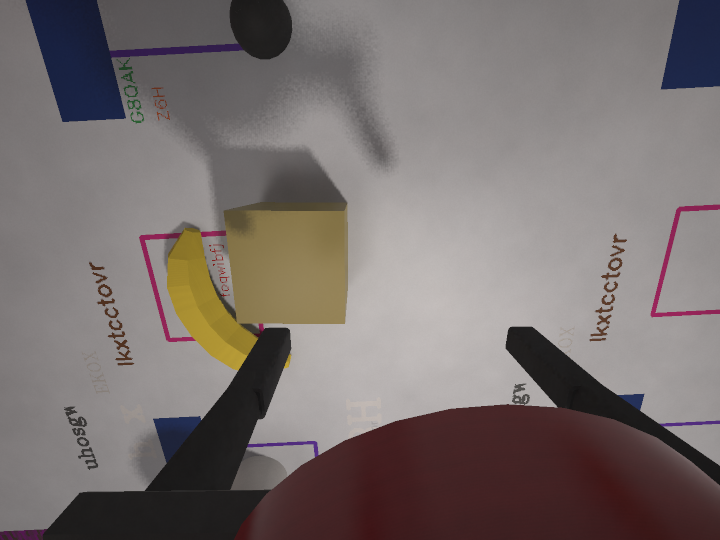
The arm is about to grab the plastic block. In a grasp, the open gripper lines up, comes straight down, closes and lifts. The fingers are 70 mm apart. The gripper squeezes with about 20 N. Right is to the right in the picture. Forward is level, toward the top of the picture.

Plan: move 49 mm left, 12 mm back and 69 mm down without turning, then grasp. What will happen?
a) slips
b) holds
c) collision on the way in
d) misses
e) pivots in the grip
b
